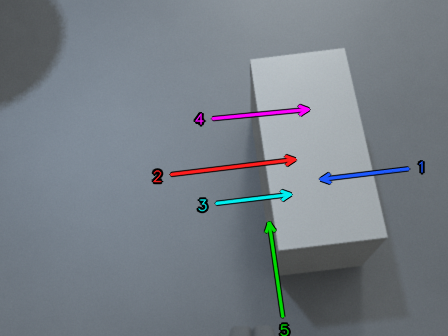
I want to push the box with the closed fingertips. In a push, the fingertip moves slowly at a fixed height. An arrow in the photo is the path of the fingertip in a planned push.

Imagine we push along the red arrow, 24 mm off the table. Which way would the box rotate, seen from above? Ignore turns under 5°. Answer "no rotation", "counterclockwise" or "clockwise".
no rotation
